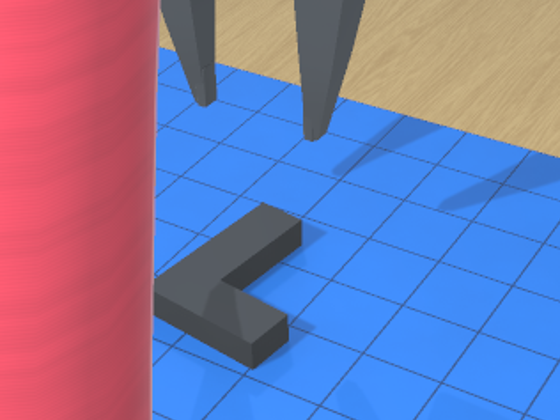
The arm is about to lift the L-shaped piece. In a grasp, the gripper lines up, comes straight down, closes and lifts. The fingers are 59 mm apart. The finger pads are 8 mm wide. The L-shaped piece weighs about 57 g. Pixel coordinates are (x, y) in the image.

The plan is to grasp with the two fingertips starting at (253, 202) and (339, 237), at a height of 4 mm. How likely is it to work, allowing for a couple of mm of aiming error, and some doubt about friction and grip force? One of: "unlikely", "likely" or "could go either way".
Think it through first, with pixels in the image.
Way in: clear.
Between the pads: nothing. They close 7 mm to the side of it.
Answer: unlikely
